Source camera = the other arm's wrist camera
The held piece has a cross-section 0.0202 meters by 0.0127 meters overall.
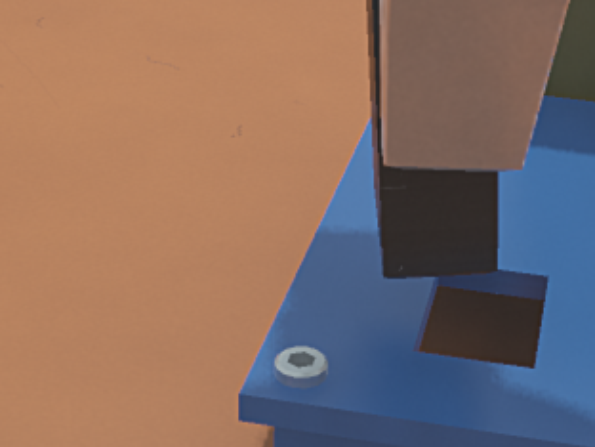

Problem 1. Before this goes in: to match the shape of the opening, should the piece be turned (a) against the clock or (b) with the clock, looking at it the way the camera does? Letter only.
b
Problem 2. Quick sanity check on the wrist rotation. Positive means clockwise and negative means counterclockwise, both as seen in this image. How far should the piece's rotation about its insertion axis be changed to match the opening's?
13.4°
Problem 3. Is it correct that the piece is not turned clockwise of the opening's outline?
Yes
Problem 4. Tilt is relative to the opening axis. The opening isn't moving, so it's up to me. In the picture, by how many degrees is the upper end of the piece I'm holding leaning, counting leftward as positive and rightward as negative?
5.0°
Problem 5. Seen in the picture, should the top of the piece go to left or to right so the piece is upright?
right
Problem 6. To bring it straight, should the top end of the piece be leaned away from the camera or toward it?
Lean it 3.5 degrees away from the camera.
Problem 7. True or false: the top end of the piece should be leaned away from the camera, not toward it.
True
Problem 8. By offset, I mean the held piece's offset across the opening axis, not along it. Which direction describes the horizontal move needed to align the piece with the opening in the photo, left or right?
Right
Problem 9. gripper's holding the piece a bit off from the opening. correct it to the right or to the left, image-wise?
to the right
